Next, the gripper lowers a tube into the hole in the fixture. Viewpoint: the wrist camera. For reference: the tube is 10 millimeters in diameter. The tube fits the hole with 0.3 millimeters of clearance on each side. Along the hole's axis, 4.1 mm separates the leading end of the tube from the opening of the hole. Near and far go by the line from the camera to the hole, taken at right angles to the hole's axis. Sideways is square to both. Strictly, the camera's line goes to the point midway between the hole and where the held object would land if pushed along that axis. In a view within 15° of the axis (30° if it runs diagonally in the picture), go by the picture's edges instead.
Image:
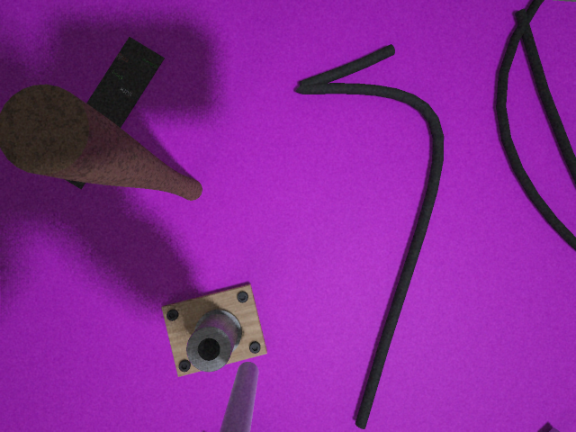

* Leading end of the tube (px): (248, 372)
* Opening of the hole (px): (208, 349)
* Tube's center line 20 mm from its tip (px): (243, 394)
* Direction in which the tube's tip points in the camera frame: [-0.02, 0.03, 1.00]
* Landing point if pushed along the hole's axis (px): (248, 368)
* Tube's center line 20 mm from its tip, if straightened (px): (243, 394)
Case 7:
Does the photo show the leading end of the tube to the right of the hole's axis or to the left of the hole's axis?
Right
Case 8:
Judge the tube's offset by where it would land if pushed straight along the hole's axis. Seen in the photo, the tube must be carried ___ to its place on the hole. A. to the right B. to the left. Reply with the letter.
B
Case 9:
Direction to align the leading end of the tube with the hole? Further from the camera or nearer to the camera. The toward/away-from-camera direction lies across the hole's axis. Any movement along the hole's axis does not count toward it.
Nearer
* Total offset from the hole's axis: 21.2 mm
